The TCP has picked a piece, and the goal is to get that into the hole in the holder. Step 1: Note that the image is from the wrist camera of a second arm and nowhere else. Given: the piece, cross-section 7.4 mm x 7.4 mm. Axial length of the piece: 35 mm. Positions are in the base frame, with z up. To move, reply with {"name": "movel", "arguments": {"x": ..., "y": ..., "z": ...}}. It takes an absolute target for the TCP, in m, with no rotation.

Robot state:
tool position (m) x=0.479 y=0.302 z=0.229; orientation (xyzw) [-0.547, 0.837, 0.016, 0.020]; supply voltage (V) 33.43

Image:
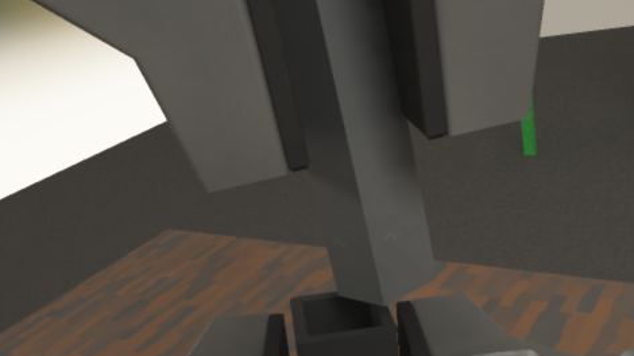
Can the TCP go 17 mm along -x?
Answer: {"name": "movel", "arguments": {"x": 0.462, "y": 0.302, "z": 0.229}}
